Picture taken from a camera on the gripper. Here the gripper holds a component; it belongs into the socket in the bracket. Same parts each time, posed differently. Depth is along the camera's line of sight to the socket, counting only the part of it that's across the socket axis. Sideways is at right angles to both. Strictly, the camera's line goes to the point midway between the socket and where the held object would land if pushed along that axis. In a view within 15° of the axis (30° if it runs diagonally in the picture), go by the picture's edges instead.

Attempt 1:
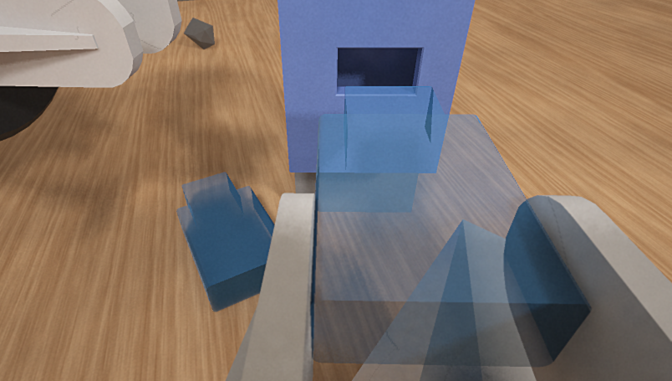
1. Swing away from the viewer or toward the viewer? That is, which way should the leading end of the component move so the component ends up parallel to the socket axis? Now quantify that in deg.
0.0°

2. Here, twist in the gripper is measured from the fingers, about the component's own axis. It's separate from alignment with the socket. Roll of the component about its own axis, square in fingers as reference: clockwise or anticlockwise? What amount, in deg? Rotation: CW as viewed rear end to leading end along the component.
0.0°

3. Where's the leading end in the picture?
(385, 105)

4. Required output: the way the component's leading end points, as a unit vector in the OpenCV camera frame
[0.02, -0.63, 0.77]

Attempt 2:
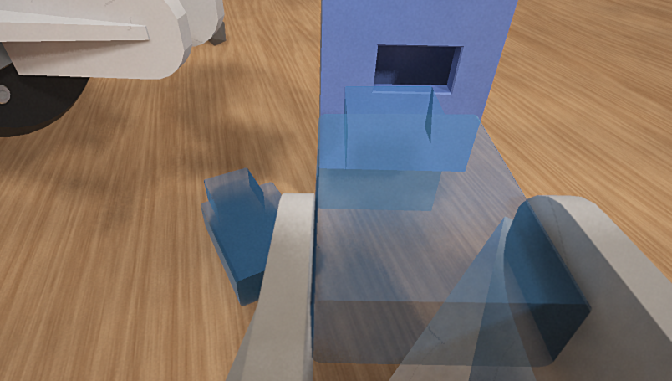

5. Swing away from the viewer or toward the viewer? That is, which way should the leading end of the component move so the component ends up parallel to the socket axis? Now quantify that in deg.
0.0°

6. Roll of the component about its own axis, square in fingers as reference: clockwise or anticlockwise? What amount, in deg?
0.0°

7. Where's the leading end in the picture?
(385, 105)

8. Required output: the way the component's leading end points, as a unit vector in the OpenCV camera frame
[0.02, -0.63, 0.77]

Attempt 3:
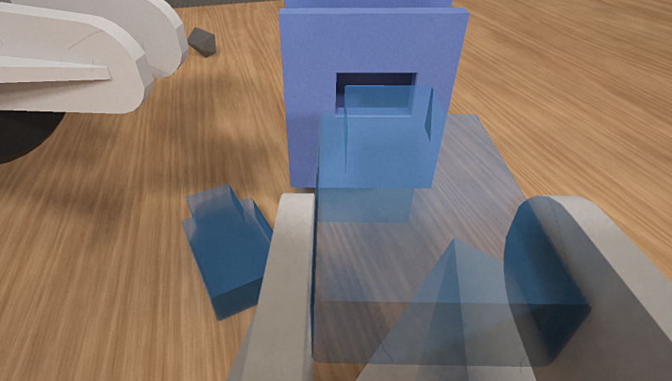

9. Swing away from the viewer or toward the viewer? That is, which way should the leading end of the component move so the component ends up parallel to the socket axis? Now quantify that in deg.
Away, 0.2°

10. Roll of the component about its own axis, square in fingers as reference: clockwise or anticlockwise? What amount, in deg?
0.0°

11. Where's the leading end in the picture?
(385, 105)

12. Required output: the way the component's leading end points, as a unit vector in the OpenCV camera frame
[0.02, -0.64, 0.77]

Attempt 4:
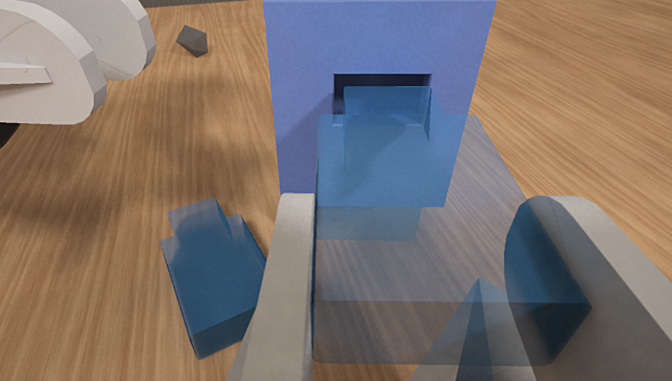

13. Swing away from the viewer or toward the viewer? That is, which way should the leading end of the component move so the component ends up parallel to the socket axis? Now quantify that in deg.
0.0°

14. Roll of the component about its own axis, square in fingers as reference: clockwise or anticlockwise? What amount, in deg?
0.0°

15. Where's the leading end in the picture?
(384, 105)

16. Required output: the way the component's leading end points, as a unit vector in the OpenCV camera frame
[0.02, -0.63, 0.78]

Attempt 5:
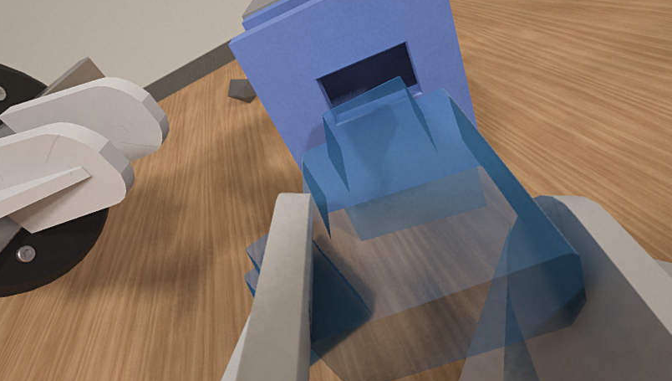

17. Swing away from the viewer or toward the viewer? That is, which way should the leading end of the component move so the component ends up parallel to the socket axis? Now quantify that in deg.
Toward, 0.6°

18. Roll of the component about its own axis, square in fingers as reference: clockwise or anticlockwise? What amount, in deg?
Anticlockwise, 26.6°

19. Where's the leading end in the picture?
(368, 112)

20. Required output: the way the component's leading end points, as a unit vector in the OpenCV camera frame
[-0.06, -0.60, 0.80]

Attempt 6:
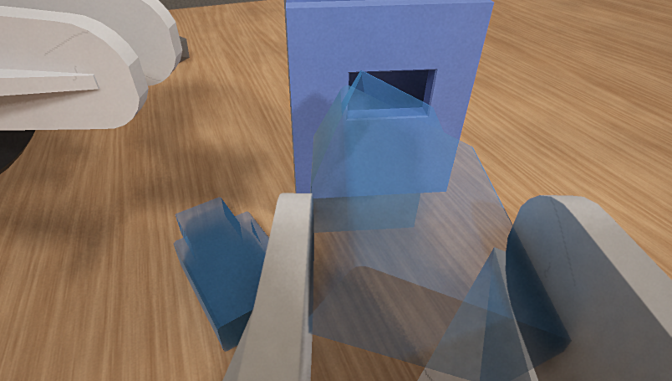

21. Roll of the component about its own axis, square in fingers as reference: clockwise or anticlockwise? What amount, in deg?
Clockwise, 27.3°

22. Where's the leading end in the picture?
(385, 105)

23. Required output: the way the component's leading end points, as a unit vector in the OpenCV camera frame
[0.02, -0.63, 0.77]
